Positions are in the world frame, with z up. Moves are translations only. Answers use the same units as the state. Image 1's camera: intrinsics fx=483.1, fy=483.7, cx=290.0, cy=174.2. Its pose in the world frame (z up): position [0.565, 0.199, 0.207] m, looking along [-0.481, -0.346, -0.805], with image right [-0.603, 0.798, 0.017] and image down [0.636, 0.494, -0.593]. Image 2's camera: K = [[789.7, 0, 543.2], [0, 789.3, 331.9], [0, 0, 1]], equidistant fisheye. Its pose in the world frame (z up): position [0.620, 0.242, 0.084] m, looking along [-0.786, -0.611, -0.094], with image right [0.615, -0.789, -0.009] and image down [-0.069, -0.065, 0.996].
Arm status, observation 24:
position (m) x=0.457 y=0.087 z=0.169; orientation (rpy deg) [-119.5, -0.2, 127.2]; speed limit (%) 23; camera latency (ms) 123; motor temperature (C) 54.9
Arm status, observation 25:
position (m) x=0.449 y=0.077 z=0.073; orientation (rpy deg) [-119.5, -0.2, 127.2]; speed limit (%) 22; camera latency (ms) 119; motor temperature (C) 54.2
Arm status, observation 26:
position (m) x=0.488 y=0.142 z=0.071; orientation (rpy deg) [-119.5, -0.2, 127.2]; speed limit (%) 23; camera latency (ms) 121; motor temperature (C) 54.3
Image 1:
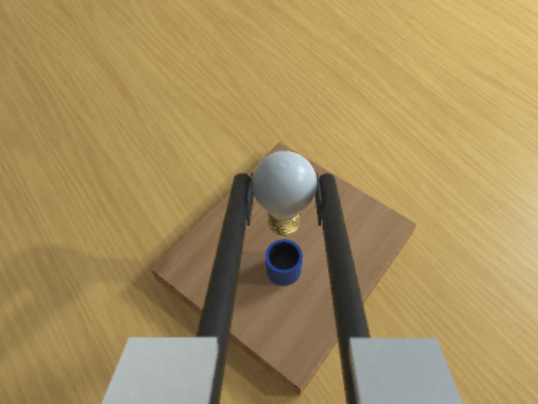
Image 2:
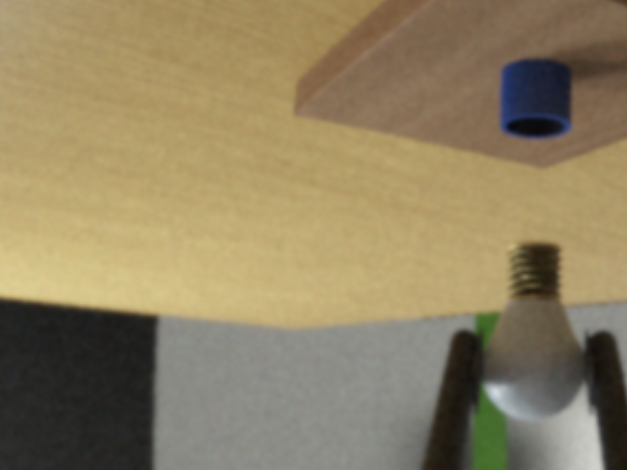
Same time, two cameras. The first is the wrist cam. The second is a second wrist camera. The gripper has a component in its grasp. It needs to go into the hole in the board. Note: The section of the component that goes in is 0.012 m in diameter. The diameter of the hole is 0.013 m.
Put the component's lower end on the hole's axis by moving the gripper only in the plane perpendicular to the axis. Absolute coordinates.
x=0.488 y=0.142 z=0.071
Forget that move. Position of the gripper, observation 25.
x=0.449 y=0.077 z=0.073
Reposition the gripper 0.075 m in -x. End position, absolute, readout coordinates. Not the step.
x=0.413 y=0.142 z=0.071
